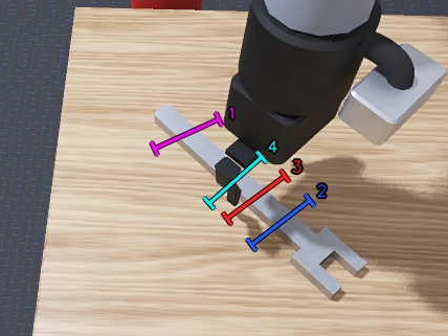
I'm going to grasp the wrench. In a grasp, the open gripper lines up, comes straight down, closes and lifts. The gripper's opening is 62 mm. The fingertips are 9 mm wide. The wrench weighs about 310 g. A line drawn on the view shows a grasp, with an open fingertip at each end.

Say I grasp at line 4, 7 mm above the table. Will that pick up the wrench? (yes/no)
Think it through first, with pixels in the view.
Open fingertips: (209, 203) and (261, 157)
Way in: clear.
The fingers overlap it by 3 mm from their tips.
Width at the pads: 16 mm
Once gripped, the pads press on it head-on.
Weight: about 310 g
Center of mass: (255, 197), 21 mm horizontally from the middle of where it's gripped
The pads can hold that.
Answer: yes
